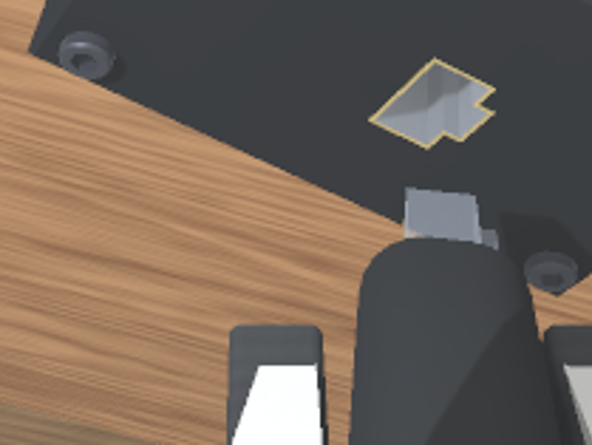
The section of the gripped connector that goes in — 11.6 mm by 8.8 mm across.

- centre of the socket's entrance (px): (430, 104)
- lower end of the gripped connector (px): (436, 246)
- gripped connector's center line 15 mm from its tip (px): (441, 338)
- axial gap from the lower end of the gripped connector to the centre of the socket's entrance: 0.0179 m
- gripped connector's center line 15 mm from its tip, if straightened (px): (436, 402)
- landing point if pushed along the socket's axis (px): (436, 99)
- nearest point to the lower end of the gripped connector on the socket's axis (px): (429, 252)
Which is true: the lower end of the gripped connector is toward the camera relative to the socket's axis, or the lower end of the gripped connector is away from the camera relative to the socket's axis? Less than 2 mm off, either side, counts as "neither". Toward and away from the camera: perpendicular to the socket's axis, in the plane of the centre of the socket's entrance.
neither
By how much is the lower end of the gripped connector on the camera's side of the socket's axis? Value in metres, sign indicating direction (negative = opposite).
0.0010
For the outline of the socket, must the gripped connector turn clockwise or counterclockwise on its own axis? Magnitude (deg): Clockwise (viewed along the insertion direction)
30° clockwise
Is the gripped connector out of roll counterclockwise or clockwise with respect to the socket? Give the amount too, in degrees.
30° counterclockwise
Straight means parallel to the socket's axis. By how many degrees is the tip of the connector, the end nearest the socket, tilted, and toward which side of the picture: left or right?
2° to the left
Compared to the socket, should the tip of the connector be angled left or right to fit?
Right.
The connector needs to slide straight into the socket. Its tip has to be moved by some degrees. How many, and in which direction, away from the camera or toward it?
28 degrees, toward the camera.
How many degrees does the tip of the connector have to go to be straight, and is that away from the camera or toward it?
28°, toward the camera
